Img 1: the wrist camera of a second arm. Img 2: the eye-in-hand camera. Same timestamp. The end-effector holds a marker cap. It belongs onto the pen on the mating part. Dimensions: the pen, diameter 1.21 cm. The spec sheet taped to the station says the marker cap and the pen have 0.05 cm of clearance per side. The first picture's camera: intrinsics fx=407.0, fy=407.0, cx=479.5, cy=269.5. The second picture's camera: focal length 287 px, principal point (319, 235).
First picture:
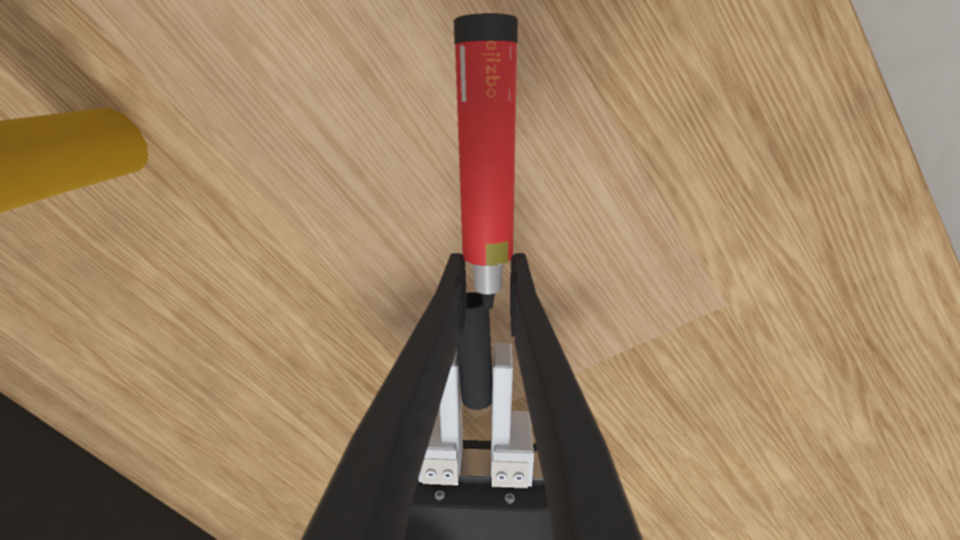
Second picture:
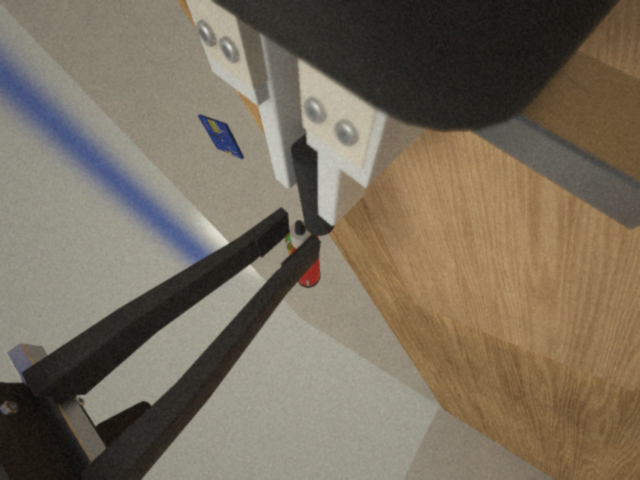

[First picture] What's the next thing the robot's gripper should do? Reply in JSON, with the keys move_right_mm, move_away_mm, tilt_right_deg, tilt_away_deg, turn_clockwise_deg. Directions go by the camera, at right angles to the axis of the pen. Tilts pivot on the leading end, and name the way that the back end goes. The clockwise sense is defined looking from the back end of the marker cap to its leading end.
{"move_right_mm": 7.2, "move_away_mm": -7.6, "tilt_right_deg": -2, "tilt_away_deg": 0, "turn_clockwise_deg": 0}
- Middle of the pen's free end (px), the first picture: (488, 307)
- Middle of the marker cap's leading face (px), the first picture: (470, 299)
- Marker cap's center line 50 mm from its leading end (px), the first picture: (477, 394)
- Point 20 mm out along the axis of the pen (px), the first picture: (488, 349)
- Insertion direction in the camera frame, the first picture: [-0.02, -0.92, -0.40]
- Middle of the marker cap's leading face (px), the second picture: (319, 222)
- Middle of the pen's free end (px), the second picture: (298, 223)
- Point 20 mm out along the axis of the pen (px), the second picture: (295, 203)
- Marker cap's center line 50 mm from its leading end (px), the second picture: (314, 153)
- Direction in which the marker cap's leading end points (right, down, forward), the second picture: [0.04, 0.42, 0.91]
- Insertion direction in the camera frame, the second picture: [0.01, 0.40, 0.92]
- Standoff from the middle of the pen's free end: 0.4 mm
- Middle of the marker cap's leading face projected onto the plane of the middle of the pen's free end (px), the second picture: (319, 222)
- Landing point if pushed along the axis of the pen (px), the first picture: (470, 298)
